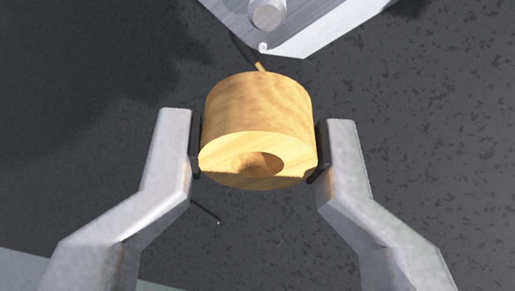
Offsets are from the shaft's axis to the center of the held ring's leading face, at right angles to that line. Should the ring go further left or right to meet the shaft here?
right

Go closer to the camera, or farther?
Closer.
